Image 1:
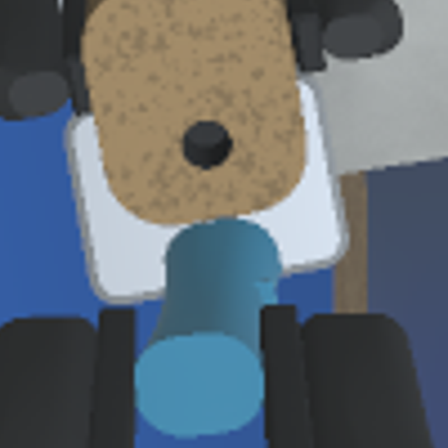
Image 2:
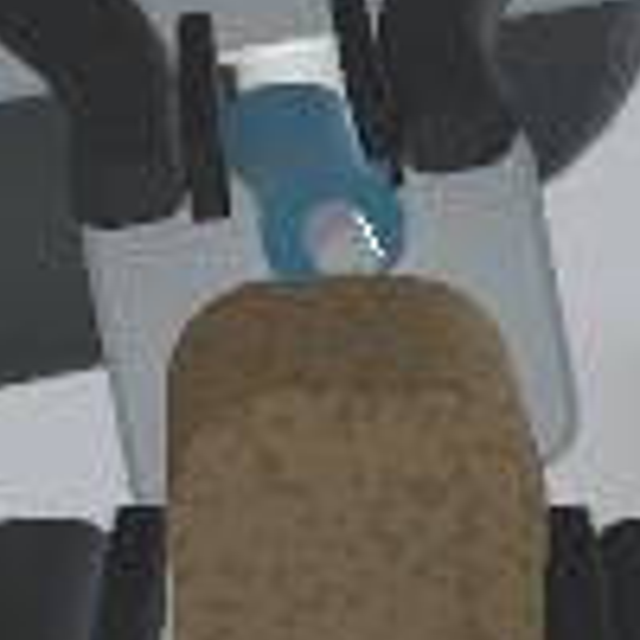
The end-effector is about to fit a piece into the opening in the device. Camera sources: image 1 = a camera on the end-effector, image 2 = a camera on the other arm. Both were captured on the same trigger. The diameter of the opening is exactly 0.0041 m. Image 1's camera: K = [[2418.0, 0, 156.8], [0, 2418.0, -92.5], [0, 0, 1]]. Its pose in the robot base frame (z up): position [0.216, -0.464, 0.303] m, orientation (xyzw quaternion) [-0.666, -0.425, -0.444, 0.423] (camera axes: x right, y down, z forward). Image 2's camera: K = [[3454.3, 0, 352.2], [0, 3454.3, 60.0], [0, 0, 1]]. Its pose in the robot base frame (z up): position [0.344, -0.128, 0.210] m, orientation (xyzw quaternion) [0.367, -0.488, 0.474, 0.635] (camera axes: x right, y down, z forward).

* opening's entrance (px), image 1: (206, 144)
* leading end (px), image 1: (228, 236)
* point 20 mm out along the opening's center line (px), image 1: (208, 231)
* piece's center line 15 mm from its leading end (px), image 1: (212, 315)
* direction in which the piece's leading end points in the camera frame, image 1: [0.10, -0.22, 0.97]
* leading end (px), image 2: (348, 261)
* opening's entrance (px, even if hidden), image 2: (344, 403)
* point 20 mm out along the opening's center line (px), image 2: (324, 273)
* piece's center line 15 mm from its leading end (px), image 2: (312, 186)
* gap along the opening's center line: 21.1 mm
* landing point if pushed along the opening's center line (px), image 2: (373, 397)
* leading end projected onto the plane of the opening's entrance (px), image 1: (223, 145)
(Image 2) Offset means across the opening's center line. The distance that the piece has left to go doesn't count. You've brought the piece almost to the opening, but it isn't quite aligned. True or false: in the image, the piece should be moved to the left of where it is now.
True
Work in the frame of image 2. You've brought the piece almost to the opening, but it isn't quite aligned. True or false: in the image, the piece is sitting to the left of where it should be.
False
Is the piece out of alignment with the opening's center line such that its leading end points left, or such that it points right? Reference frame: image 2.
right
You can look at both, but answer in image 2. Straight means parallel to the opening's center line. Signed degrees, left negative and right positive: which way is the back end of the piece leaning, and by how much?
-5°
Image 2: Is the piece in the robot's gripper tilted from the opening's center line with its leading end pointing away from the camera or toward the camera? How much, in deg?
0°
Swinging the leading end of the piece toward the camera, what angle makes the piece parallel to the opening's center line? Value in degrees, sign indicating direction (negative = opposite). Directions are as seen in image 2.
0
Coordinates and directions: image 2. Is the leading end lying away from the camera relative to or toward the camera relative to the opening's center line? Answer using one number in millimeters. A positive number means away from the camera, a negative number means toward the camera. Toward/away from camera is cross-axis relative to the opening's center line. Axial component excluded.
-0.1
